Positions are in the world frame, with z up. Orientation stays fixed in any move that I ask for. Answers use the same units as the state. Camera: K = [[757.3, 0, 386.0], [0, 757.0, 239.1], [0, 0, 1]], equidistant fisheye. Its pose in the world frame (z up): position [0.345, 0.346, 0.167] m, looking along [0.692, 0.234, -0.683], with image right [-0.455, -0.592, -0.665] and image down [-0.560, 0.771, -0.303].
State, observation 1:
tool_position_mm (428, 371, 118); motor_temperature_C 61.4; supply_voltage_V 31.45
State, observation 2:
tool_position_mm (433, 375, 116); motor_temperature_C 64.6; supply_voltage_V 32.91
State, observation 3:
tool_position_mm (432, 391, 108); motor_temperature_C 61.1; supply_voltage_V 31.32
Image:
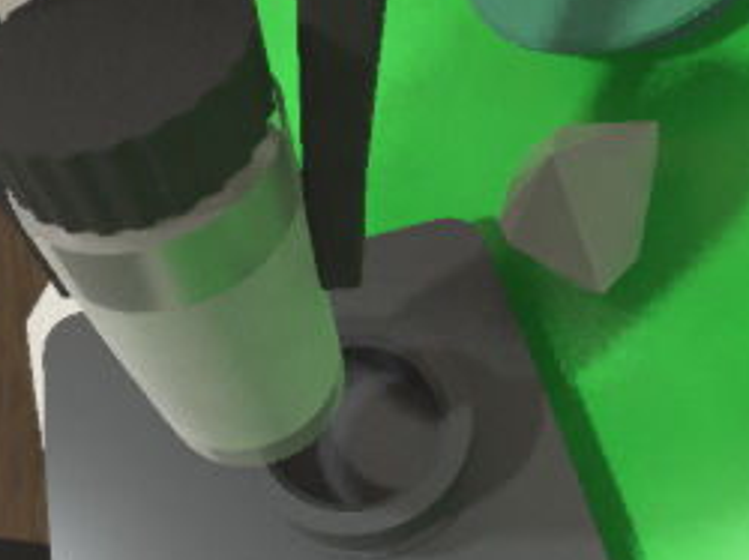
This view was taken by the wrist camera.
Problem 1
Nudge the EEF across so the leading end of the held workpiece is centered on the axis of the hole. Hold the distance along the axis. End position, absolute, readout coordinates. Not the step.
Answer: (425, 380, 98)
